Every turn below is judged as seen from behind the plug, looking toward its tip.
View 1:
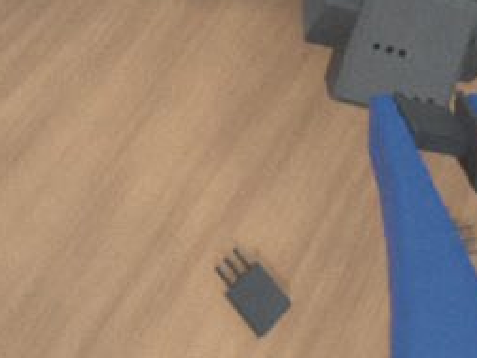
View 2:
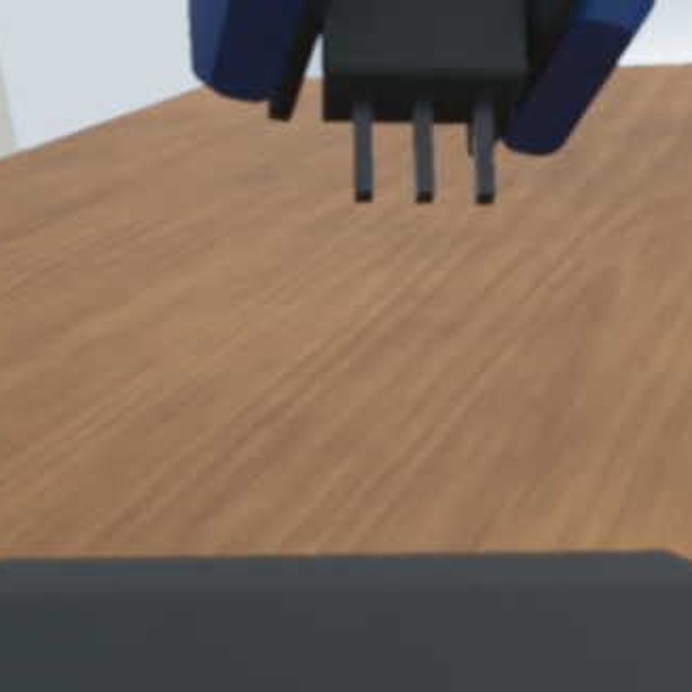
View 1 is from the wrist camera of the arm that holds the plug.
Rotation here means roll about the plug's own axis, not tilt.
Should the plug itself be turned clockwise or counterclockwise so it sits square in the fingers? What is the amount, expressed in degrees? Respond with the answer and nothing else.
13° counterclockwise
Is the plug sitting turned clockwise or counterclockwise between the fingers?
Clockwise
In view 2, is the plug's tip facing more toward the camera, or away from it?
Toward
